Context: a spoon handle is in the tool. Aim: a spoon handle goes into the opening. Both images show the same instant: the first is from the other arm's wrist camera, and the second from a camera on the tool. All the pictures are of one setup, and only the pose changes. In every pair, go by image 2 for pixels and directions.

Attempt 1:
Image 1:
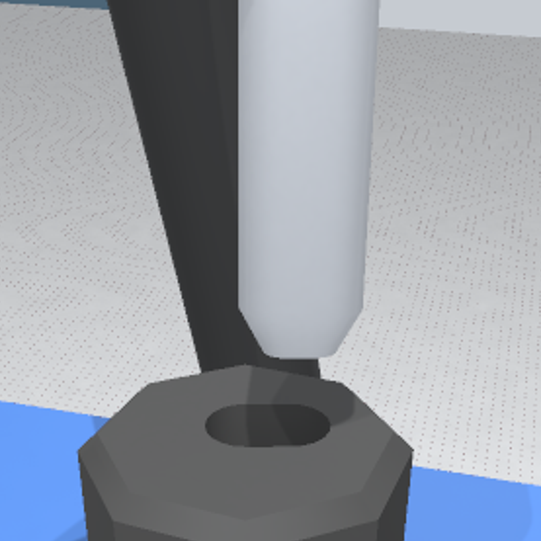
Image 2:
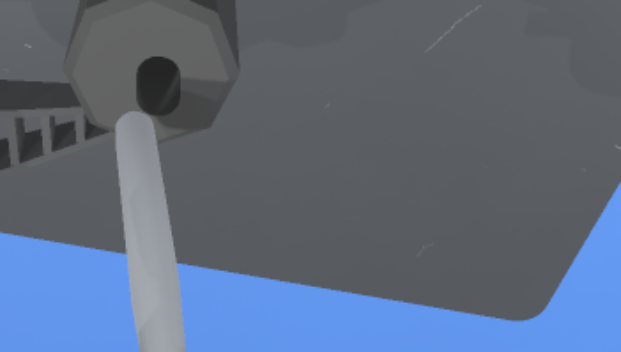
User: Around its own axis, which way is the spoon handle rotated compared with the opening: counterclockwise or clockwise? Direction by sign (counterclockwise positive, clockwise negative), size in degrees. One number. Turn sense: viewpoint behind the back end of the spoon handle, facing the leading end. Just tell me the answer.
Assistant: 1
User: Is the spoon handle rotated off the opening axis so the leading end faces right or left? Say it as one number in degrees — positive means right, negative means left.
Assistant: -8
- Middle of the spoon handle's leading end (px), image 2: (133, 126)
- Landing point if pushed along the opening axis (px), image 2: (136, 99)

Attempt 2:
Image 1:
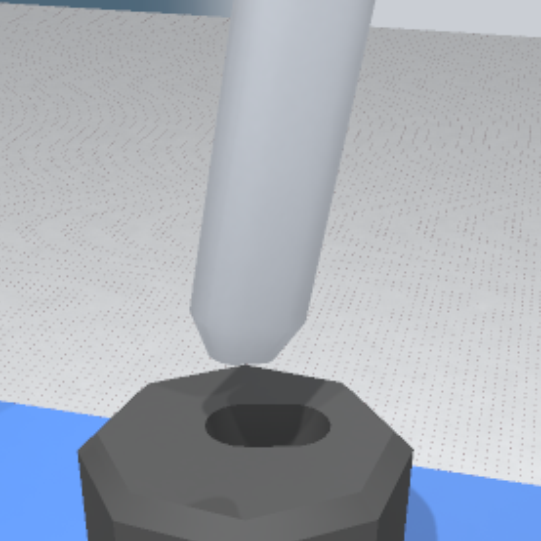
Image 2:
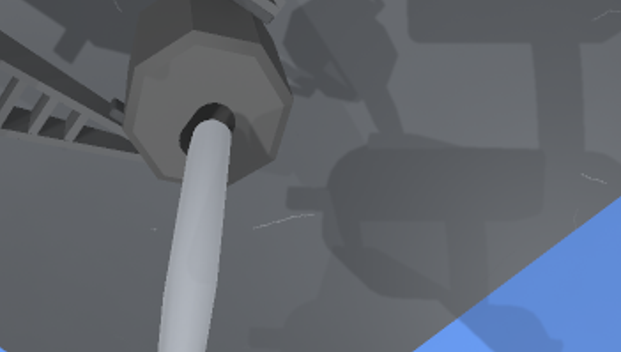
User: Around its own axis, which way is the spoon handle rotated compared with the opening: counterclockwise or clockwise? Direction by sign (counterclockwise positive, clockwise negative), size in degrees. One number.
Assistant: 22
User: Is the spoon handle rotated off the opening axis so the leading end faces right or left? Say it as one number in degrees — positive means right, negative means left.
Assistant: 7
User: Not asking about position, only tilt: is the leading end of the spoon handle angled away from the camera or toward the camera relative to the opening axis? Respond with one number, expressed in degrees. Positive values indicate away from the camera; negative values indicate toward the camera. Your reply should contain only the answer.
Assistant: -6
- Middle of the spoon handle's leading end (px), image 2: (210, 135)
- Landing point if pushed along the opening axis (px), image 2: (208, 117)

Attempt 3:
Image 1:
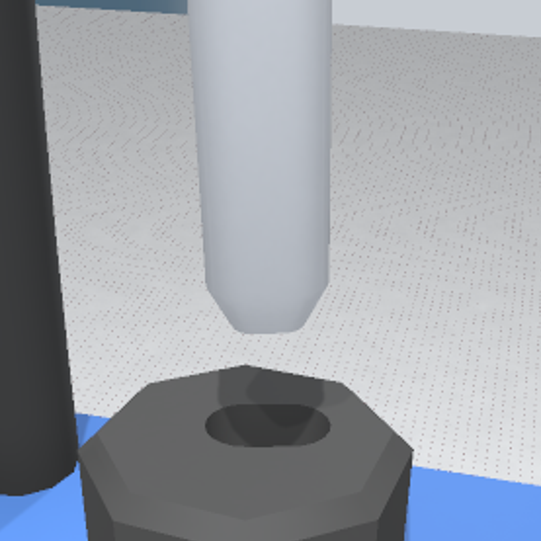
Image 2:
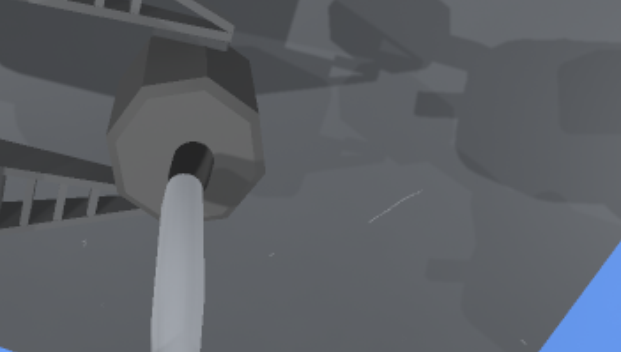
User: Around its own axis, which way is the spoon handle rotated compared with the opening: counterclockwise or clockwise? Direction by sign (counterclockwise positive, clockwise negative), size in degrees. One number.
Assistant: 0
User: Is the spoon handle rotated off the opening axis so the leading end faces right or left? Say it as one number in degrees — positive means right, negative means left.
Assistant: 0
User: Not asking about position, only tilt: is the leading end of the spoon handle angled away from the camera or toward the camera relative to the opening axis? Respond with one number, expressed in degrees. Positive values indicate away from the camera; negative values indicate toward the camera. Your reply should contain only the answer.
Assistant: 2
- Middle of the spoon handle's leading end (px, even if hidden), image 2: (182, 192)
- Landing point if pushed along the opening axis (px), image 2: (182, 168)

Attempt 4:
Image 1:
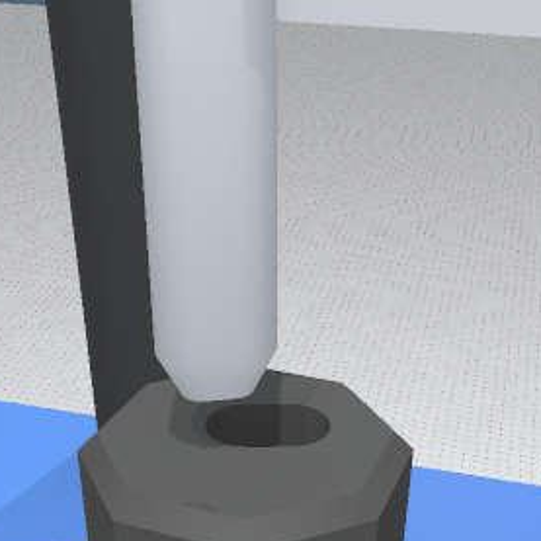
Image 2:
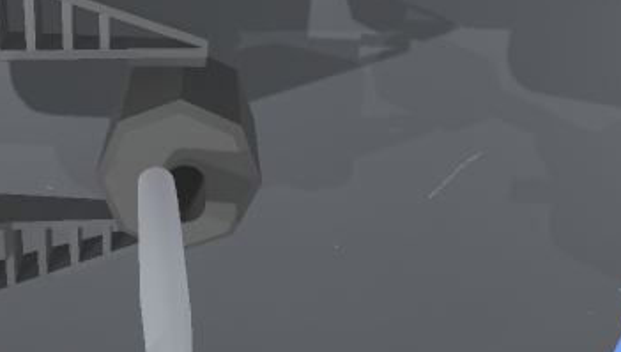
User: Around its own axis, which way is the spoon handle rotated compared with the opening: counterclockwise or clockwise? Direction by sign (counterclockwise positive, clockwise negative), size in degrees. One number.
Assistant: 11
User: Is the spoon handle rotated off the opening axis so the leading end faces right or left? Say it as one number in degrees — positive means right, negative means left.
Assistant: -5
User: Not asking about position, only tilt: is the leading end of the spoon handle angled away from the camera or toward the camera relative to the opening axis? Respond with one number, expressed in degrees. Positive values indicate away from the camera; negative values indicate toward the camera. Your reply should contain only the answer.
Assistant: 1
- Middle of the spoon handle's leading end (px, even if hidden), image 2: (157, 185)
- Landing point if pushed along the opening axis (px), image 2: (159, 171)

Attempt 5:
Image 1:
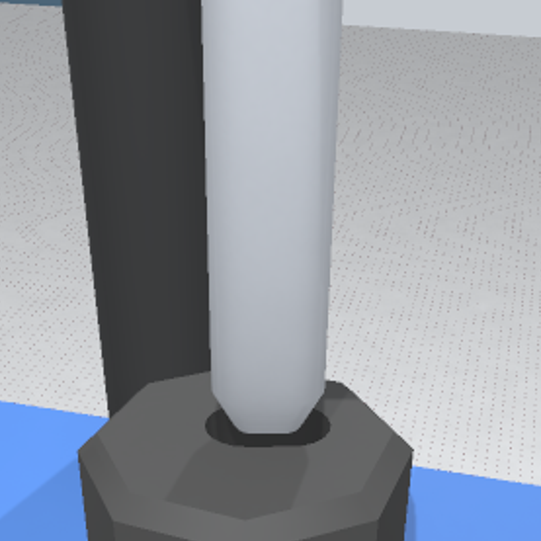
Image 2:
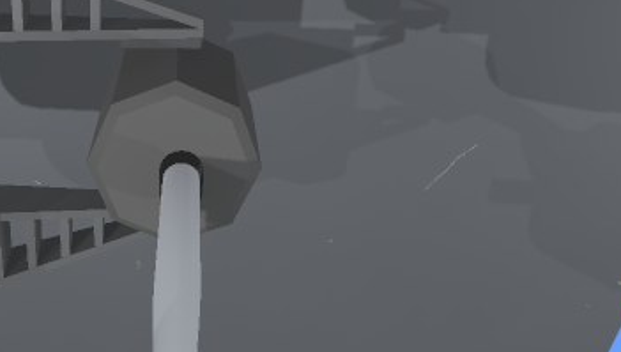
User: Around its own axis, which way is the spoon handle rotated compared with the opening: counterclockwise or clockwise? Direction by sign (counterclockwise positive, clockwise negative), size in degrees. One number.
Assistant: 0
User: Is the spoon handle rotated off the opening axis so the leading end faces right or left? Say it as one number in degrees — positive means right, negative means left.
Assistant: 0
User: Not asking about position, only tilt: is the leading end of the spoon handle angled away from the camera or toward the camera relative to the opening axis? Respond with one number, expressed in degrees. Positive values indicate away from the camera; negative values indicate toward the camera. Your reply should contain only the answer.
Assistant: 0
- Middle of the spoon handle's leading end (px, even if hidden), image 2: (181, 181)
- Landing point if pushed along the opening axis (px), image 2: (181, 181)
